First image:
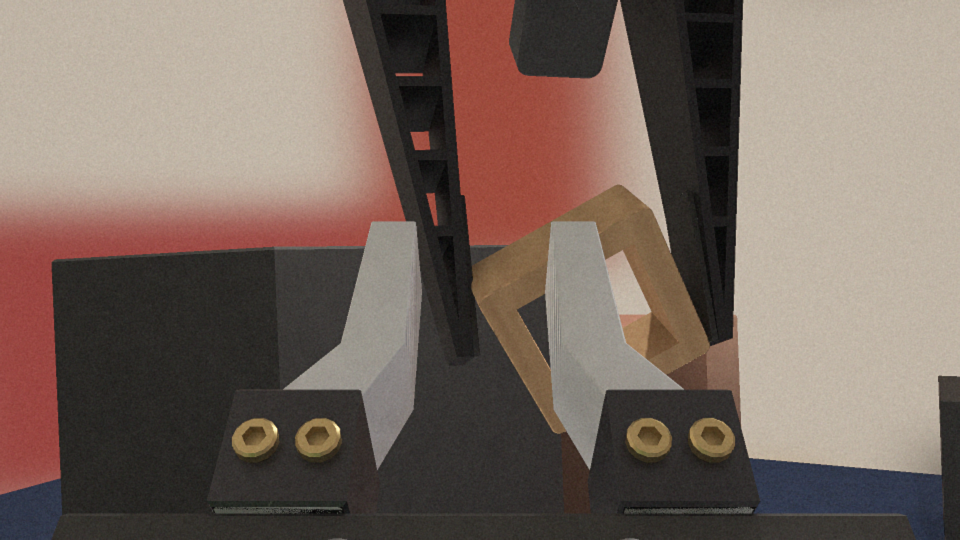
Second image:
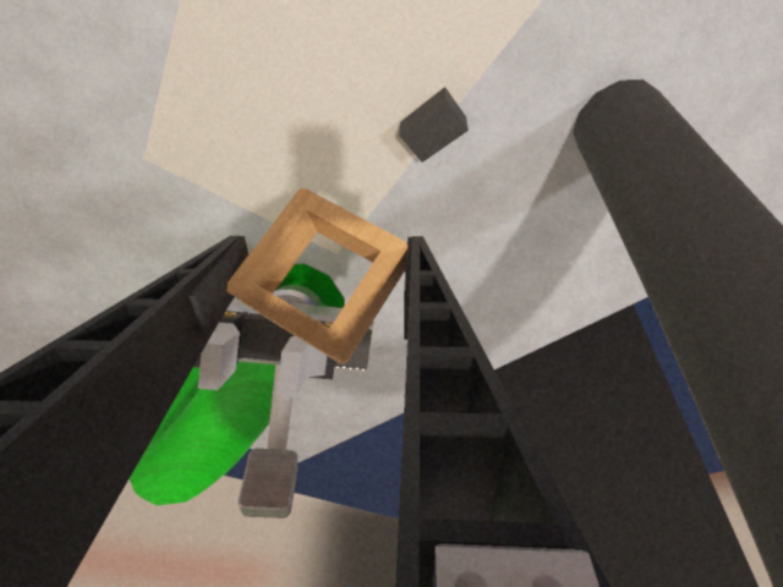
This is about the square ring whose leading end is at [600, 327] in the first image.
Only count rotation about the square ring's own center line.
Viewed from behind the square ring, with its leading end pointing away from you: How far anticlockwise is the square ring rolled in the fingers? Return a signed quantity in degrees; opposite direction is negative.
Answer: -30
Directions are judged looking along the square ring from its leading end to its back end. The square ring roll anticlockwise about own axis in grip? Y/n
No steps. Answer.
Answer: Yes
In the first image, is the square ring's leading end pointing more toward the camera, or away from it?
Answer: Toward
